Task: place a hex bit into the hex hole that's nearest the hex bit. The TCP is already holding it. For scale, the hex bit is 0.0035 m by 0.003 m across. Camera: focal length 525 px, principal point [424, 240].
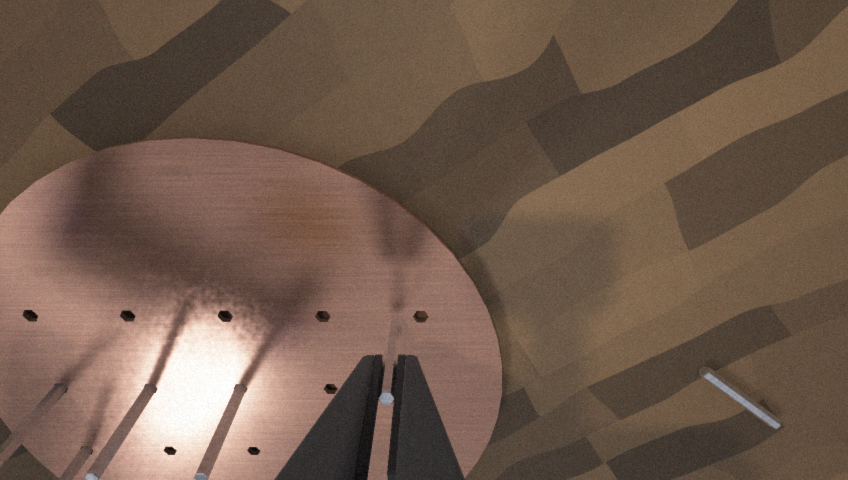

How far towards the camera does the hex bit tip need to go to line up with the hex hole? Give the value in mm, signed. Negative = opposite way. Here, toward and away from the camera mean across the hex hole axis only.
-0.3

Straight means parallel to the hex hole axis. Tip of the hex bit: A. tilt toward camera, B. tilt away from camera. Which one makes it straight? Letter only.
A

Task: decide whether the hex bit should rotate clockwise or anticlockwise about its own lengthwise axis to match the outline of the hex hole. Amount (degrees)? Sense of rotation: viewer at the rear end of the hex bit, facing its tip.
0°

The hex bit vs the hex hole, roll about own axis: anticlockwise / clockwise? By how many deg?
0°

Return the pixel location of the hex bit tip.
[395, 321]

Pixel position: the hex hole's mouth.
[420, 316]

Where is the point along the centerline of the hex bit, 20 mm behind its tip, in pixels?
[390, 362]

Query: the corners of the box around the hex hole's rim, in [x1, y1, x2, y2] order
[413, 311, 428, 322]

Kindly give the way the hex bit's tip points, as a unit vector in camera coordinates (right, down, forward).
[0.00, -0.30, 0.95]

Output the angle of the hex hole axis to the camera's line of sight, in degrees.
36

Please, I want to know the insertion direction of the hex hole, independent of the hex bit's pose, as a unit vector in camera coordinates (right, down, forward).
[0.00, -0.46, 0.89]

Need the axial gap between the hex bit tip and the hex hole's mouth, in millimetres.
3.0

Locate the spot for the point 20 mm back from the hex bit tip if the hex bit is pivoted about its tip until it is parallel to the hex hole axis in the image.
[390, 375]

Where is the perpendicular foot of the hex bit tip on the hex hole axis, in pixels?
[420, 323]

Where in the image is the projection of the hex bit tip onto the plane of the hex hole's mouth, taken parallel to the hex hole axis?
[396, 314]
